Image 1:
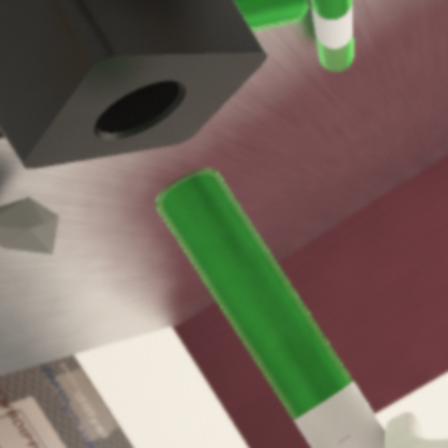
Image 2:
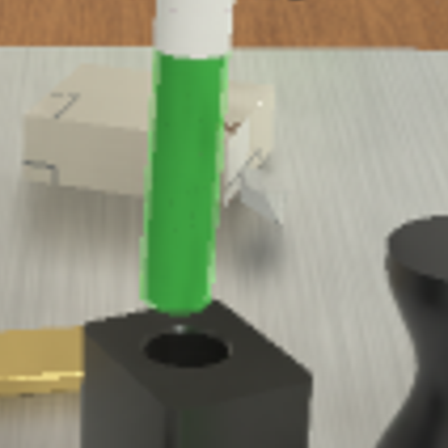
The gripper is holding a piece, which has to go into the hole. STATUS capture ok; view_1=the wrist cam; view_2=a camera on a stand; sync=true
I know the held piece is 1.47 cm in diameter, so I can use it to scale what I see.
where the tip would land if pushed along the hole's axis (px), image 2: [172, 364]
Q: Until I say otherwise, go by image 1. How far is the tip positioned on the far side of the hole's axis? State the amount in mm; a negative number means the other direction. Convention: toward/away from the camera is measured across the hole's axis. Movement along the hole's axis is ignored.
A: 8.8
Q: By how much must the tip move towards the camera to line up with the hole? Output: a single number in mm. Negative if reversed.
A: 8.8
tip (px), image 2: [174, 302]
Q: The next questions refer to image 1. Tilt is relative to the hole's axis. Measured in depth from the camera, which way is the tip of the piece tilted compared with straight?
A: Away from the camera
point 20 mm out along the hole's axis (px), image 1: [196, 199]
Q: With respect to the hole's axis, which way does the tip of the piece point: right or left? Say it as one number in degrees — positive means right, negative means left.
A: -1.0
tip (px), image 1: [185, 186]
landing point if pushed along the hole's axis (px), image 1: [148, 127]
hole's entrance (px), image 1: [141, 111]
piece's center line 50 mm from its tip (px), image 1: [314, 386]
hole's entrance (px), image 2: [186, 346]
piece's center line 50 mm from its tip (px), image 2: [190, 65]
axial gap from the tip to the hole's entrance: 14.3 mm
